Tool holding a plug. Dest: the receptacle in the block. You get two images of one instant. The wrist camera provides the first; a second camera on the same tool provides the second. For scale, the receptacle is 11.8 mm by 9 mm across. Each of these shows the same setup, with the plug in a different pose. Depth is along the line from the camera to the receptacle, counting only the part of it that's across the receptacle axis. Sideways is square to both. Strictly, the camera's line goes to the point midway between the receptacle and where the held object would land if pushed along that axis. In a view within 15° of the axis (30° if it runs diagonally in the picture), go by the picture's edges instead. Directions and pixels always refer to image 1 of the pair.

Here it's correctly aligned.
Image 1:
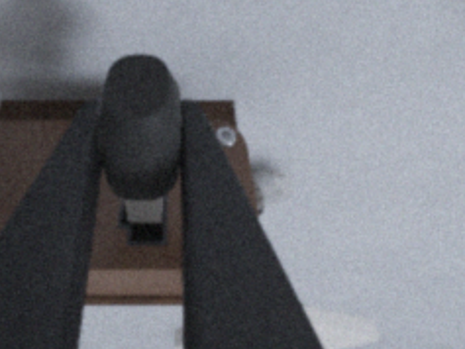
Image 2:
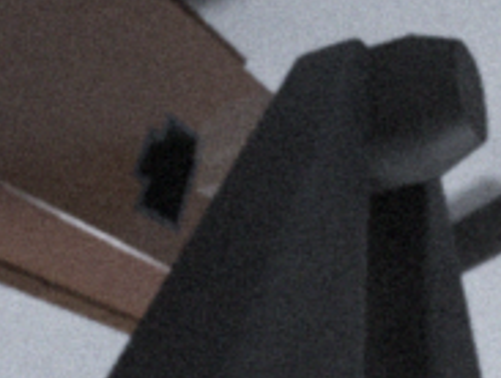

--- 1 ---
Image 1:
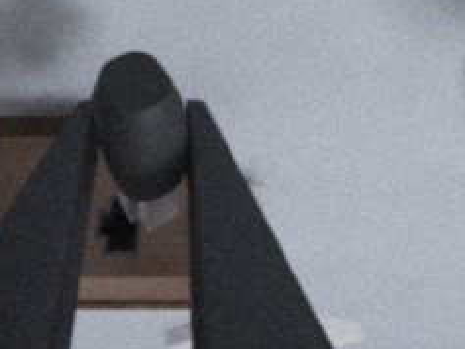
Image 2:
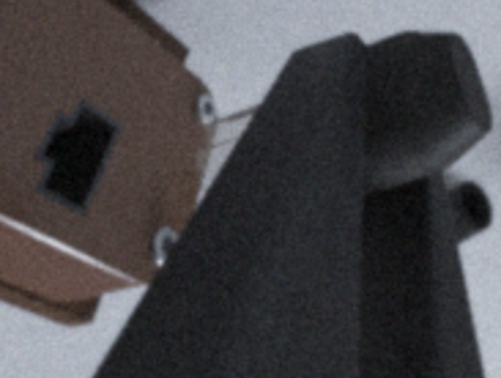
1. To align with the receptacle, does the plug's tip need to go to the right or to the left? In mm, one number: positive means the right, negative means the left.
-6.4

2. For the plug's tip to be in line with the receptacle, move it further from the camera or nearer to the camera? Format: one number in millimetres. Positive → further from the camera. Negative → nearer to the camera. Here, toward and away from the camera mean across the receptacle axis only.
4.5

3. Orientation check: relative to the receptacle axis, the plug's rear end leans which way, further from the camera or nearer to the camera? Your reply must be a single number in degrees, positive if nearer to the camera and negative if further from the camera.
-3

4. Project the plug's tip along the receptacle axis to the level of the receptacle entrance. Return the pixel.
(152, 237)

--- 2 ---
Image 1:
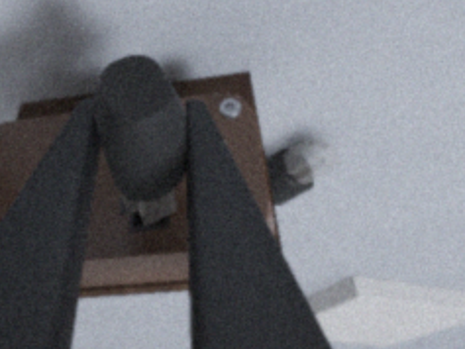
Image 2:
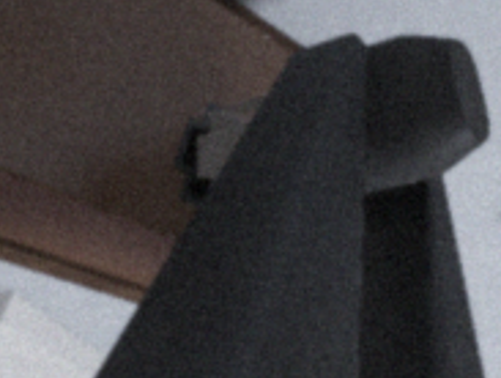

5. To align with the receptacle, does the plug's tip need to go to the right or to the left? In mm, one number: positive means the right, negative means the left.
0.0

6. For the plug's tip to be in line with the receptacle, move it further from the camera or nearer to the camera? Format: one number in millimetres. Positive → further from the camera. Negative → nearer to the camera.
0.0

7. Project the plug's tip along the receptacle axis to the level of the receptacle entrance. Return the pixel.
(150, 194)

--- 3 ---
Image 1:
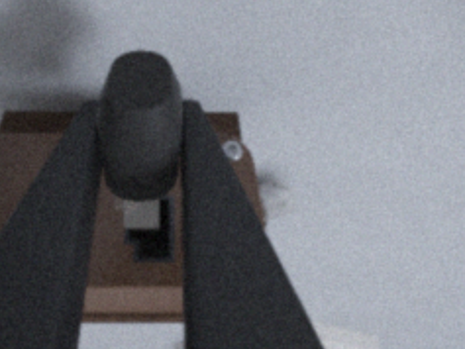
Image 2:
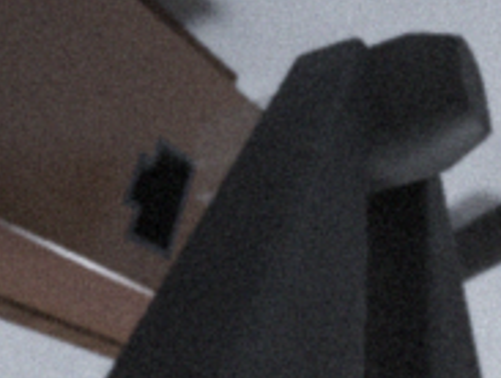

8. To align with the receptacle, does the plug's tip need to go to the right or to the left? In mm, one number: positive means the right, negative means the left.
2.0

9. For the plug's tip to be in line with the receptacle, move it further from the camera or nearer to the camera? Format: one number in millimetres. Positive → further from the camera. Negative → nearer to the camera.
-1.3

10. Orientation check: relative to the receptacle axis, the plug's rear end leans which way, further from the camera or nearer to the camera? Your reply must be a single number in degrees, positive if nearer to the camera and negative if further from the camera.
-2

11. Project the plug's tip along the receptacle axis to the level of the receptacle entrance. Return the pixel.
(145, 222)

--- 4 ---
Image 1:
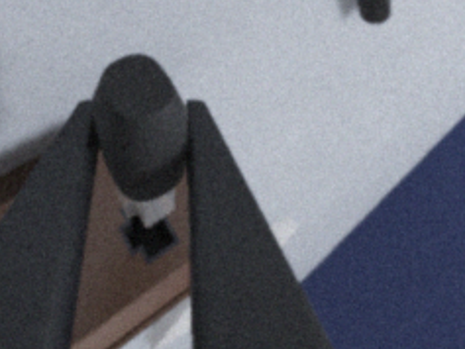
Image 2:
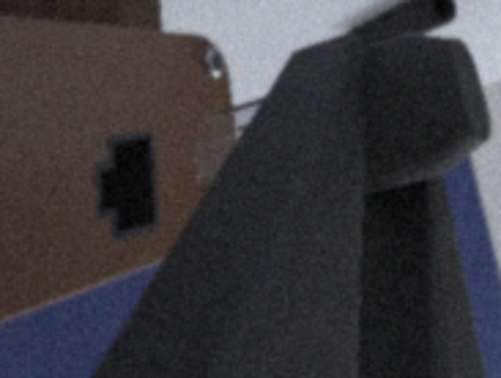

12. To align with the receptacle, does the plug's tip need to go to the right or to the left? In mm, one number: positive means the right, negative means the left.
0.0

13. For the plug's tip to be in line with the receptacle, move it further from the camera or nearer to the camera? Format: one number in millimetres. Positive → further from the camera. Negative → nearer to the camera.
0.0

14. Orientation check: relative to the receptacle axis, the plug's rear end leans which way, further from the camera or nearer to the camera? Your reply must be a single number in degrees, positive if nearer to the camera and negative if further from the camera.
0

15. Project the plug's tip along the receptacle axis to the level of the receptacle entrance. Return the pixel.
(149, 225)

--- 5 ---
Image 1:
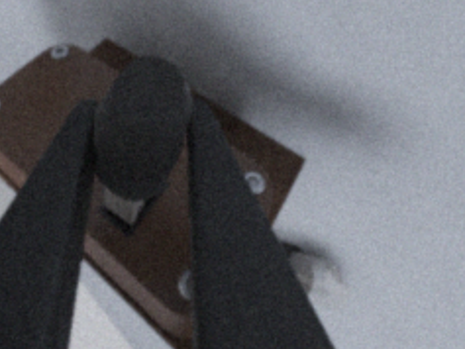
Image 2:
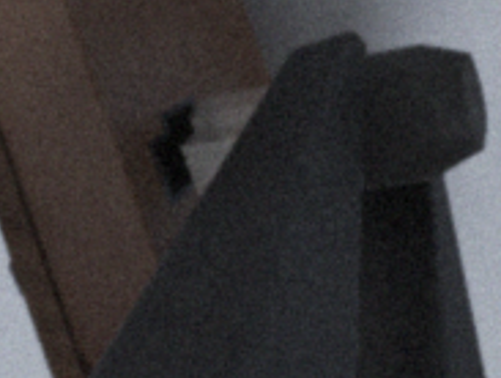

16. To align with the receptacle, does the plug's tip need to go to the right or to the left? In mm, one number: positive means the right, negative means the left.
0.0

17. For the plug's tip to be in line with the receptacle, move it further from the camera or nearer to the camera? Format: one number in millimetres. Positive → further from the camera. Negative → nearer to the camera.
0.1

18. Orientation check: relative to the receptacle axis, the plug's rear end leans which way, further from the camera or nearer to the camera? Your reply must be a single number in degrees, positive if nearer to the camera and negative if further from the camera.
3

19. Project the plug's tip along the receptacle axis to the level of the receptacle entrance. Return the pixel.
(134, 197)
